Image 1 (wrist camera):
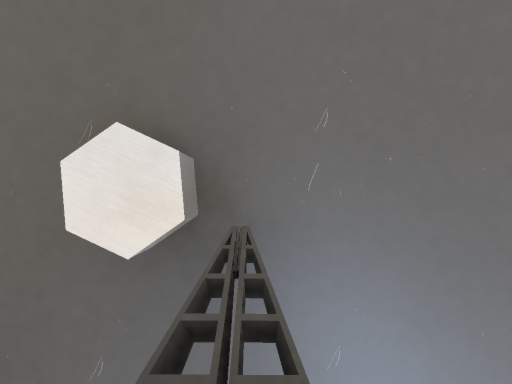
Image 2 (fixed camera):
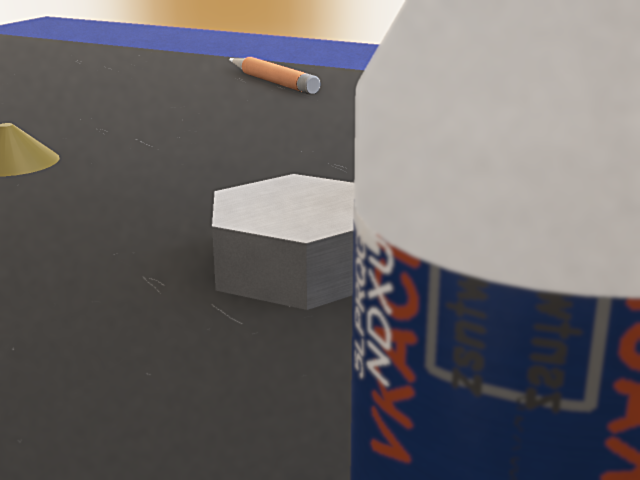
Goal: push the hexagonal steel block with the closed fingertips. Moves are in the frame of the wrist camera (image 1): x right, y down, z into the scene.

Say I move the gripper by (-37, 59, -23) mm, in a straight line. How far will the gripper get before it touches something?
All the way

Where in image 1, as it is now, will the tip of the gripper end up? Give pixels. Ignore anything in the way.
(161, 358)

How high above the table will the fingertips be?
39 mm
